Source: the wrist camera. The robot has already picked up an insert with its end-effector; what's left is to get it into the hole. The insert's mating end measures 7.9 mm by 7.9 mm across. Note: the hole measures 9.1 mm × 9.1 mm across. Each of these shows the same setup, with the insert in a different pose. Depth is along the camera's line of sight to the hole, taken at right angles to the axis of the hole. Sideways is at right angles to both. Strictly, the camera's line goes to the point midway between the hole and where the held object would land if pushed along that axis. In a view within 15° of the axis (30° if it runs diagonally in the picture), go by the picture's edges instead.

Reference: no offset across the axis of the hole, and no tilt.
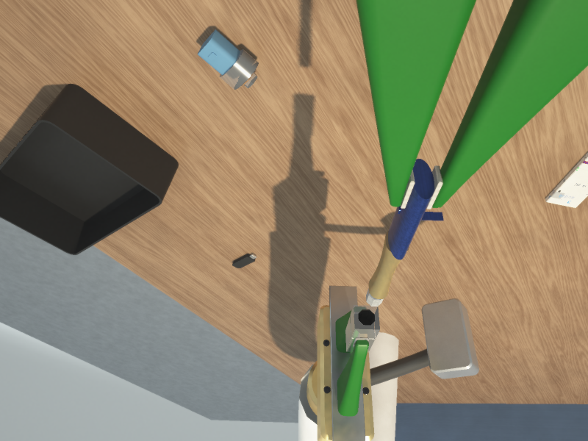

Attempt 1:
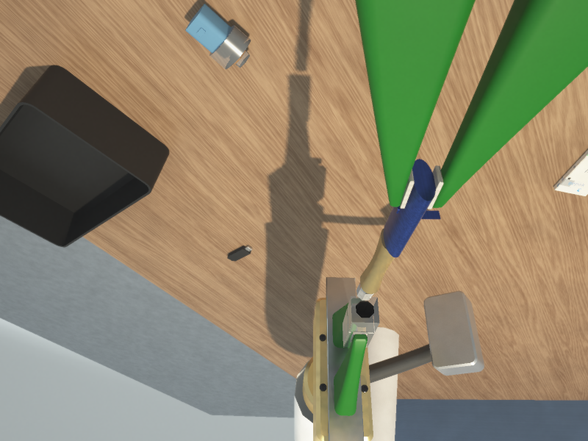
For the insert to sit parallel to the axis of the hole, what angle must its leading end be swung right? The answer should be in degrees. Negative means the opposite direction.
3
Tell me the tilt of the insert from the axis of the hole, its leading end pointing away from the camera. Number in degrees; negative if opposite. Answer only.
0
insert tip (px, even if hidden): [364, 293]

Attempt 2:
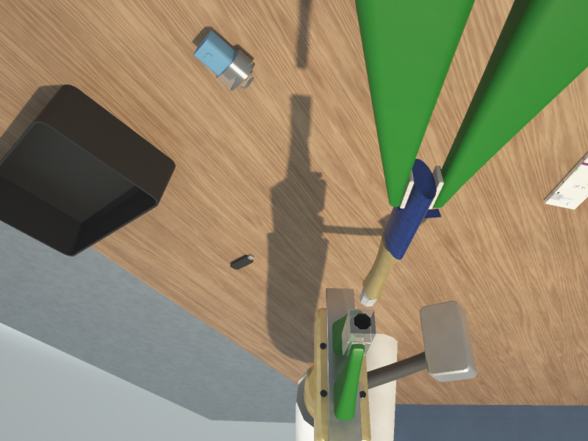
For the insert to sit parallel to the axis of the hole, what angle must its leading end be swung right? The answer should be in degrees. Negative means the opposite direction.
2
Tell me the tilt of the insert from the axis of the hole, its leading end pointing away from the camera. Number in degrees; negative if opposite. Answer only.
-1
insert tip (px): [367, 299]
